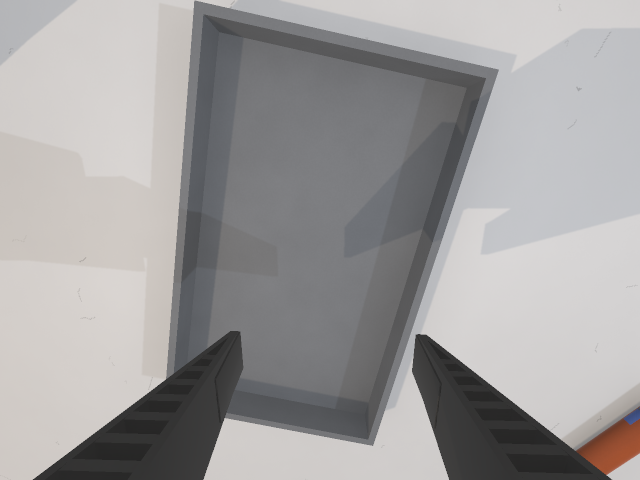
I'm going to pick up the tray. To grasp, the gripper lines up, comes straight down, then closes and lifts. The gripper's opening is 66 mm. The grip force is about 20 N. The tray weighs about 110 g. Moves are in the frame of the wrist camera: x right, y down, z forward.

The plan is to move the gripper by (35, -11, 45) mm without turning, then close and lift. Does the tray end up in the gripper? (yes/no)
yes

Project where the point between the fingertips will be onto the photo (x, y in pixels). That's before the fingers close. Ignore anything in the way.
(389, 300)
